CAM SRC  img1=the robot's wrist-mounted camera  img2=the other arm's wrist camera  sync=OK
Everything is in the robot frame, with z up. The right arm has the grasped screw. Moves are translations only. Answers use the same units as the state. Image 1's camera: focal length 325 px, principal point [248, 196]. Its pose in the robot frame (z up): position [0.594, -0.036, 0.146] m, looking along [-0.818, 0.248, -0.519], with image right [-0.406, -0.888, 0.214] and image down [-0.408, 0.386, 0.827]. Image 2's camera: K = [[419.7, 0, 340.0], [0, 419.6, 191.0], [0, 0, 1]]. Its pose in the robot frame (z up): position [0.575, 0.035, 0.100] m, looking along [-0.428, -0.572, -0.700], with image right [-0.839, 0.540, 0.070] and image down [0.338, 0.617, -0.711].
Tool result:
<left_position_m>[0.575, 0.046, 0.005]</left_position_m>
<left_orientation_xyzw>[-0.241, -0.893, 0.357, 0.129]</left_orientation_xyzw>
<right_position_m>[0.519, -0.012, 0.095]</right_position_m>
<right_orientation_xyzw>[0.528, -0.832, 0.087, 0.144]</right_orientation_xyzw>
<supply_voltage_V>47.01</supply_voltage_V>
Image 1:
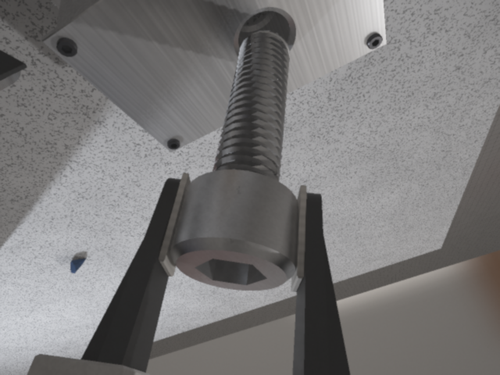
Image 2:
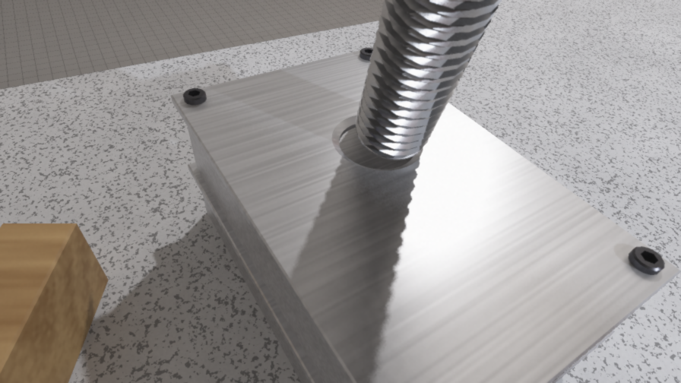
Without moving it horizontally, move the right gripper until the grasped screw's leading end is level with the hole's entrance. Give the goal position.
[0.519, -0.012, 0.091]
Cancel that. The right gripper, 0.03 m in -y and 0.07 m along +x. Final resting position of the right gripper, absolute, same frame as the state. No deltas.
[0.589, -0.042, 0.095]
